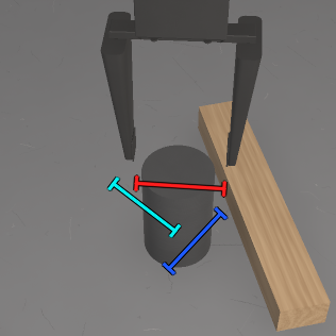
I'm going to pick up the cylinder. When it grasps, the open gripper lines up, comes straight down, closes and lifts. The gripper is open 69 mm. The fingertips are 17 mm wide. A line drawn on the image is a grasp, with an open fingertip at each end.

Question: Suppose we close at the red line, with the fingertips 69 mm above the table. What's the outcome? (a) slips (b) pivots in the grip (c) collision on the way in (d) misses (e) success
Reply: e
